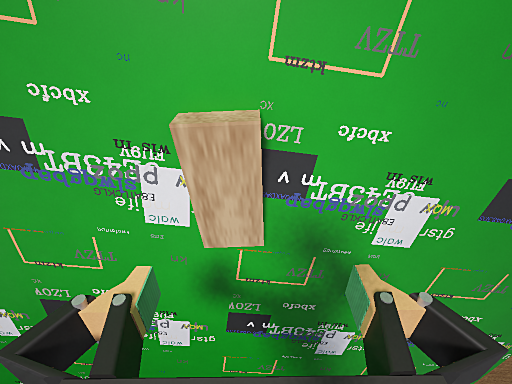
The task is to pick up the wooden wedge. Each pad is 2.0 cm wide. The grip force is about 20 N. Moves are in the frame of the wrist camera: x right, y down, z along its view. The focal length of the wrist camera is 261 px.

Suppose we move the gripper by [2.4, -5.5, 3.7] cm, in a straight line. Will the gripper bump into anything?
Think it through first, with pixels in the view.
Path of the gripper's tip: [253, 280] to [292, 168]
Height above the table: 8.9 cm to 2.8 cm
Nothing is in the way.
Answer: No.

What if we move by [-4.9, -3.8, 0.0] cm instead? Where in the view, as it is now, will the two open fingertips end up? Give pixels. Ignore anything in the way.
[50, 197] and [243, 196]

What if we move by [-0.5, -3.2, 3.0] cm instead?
[168, 207] and [322, 206]
